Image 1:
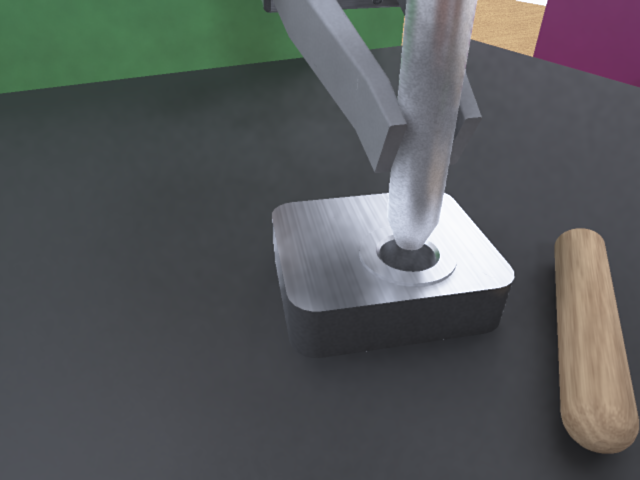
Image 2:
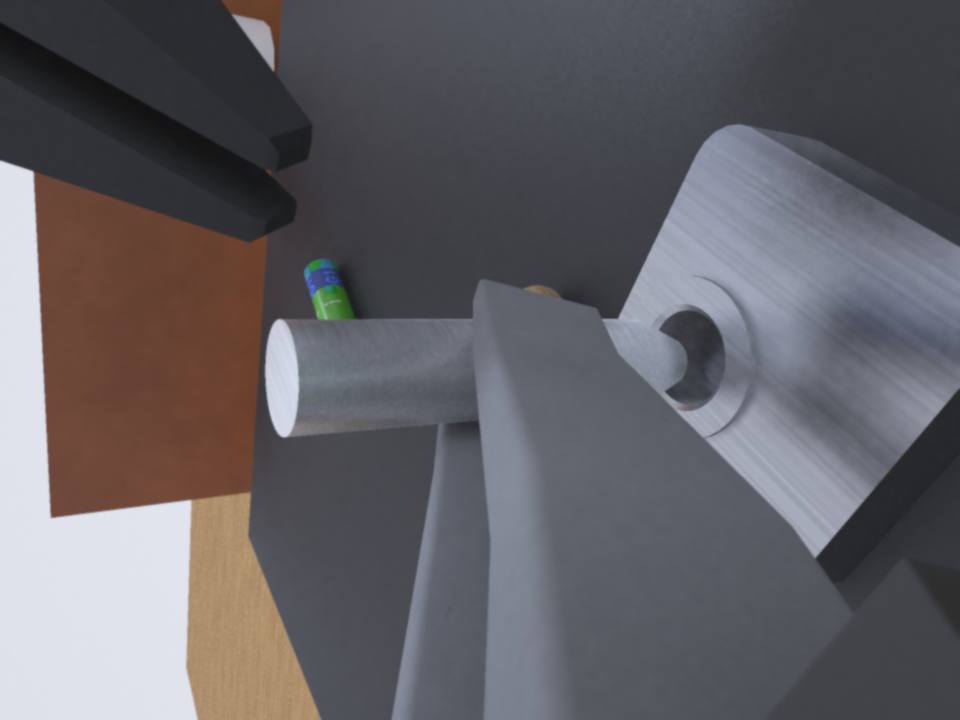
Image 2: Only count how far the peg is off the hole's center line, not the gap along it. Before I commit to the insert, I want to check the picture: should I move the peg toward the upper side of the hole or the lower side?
Move it toward the upper side in the picture.
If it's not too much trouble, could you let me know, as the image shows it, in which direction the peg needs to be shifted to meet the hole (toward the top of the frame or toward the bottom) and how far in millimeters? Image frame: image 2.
Toward the top of the frame, 0.6 mm
